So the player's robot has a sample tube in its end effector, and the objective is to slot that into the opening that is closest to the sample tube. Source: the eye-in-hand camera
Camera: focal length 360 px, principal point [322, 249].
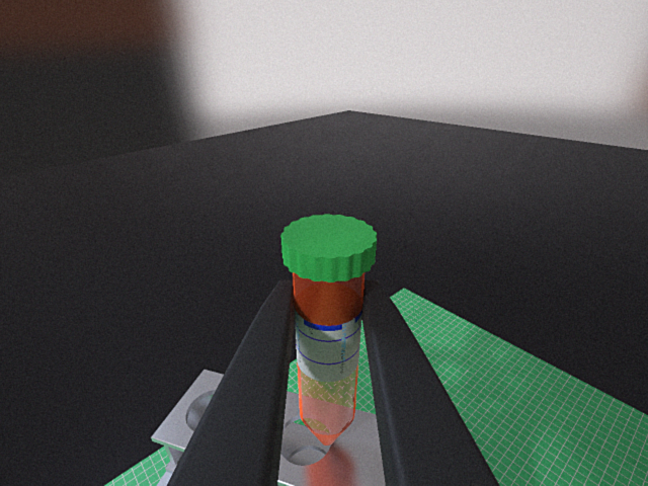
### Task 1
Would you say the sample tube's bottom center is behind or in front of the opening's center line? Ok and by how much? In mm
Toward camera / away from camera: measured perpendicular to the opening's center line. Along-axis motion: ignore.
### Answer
In front, 3 mm
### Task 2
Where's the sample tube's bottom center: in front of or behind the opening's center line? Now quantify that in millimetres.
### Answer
In front, 3 mm
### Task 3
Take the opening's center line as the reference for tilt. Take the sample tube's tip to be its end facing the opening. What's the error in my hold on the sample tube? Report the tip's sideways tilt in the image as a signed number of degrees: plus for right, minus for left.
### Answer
-2.2°
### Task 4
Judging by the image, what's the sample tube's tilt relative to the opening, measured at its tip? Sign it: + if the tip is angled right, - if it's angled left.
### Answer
-2.2°
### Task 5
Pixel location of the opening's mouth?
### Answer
[304, 438]
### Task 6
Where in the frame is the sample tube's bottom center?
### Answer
[327, 439]
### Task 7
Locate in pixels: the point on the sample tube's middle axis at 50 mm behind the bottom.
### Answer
[327, 373]
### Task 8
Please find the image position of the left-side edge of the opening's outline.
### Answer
[277, 441]
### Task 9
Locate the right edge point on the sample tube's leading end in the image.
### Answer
[333, 438]
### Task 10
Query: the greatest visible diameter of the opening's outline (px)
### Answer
55 px
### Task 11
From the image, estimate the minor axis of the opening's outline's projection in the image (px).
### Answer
50 px
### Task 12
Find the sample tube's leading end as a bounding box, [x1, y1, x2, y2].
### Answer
[320, 433, 333, 445]
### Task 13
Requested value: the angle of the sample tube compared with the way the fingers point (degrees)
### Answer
90.0°
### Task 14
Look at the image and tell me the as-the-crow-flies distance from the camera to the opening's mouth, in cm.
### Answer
21.9 cm
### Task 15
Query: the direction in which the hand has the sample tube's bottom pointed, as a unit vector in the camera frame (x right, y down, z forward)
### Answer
[0.00, 0.87, 0.49]
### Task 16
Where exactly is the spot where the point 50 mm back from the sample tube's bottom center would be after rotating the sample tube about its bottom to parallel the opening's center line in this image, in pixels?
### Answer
[323, 373]
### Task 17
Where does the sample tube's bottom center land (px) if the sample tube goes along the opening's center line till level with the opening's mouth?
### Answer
[327, 441]
